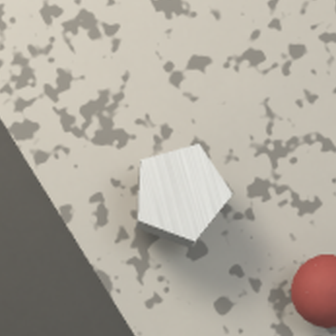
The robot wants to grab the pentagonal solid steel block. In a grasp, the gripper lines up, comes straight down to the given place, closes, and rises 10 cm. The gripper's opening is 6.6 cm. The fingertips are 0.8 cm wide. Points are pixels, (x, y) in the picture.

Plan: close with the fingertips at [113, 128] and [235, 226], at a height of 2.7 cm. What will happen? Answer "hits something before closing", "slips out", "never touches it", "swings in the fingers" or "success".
success
